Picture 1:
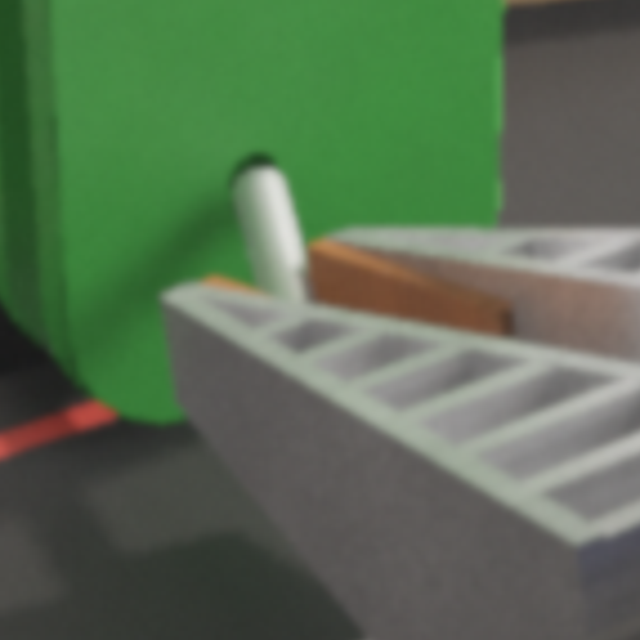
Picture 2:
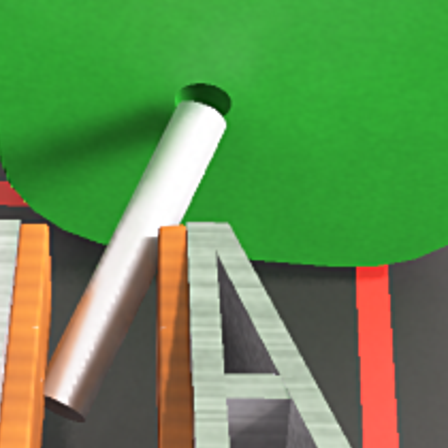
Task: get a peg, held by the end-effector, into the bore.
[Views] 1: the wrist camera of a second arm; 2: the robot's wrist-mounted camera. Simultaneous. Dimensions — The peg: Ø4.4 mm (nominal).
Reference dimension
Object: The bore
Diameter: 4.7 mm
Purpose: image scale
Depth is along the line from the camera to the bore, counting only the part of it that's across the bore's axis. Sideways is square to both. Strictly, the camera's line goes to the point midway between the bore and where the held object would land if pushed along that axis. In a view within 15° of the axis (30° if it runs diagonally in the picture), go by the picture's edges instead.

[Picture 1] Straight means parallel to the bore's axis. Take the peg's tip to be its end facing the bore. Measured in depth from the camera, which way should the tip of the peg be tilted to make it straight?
Toward the camera

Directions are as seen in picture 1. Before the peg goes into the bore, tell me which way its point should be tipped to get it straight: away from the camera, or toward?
Toward

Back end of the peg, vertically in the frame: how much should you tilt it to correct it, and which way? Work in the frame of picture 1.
22°, up

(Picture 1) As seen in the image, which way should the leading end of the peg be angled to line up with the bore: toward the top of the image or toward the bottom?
bottom
